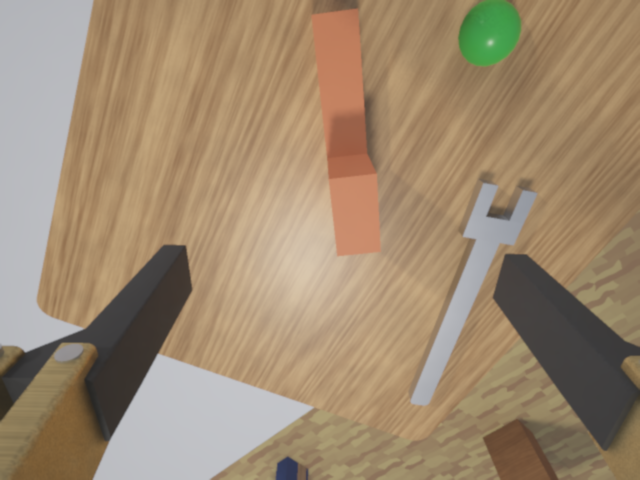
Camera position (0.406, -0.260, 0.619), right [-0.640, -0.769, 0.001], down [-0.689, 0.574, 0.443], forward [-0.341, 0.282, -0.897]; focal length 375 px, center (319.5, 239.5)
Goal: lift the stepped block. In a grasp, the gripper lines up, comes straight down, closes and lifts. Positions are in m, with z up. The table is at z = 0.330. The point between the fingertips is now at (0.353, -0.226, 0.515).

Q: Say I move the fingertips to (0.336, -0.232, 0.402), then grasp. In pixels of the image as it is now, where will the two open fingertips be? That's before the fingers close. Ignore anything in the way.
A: (277, 185) and (441, 190)

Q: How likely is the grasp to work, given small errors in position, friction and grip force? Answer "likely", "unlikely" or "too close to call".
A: unlikely

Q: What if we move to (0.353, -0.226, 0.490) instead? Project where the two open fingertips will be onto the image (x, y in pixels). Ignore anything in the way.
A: (210, 234) and (470, 241)

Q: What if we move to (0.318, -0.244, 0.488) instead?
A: (306, 267) and (551, 273)
